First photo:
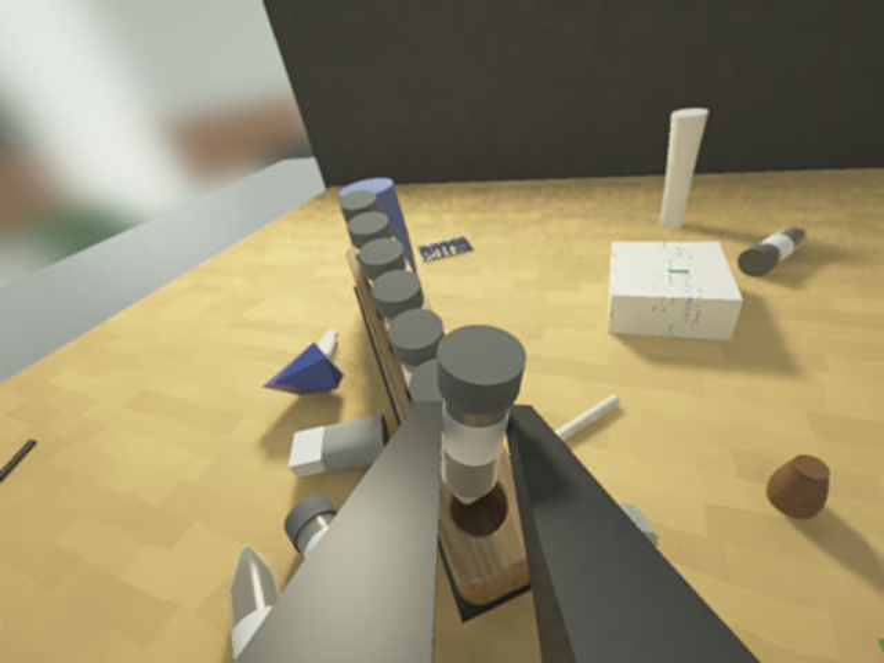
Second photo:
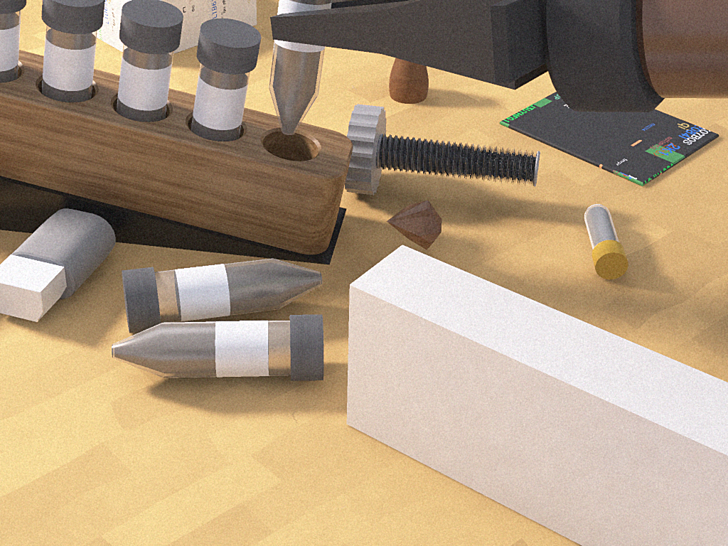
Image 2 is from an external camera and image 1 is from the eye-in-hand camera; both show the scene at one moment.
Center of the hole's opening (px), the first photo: (478, 504)
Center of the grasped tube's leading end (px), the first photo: (466, 497)
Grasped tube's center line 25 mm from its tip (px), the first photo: (470, 459)
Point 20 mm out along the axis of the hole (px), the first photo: (476, 483)
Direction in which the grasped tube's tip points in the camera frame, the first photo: [-0.03, 0.78, 0.62]
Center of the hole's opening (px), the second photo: (291, 144)
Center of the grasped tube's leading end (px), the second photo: (288, 132)
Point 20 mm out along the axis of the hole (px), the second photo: (299, 101)
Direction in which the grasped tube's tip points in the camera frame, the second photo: [-0.15, 0.88, 0.44]
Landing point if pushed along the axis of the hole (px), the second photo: (285, 148)
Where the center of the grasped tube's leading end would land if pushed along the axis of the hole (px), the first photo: (467, 504)
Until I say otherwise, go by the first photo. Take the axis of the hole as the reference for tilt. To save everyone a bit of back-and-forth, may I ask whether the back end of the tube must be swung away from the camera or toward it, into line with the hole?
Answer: Toward
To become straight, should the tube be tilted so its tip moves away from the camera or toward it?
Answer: It should be tilted so its tip moves away from the camera.
